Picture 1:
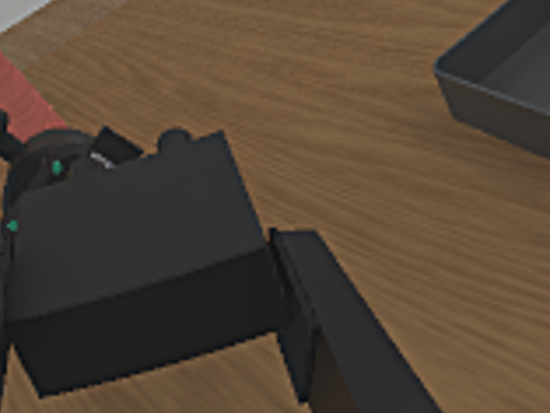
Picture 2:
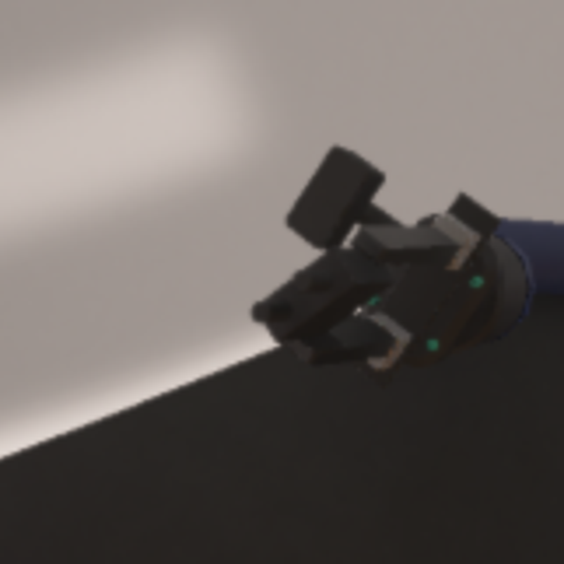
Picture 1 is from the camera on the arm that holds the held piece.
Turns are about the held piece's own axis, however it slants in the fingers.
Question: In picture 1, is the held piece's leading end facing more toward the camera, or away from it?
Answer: Away
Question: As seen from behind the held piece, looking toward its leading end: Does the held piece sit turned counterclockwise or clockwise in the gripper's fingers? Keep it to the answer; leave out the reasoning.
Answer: Counterclockwise
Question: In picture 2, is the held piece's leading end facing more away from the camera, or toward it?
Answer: Toward
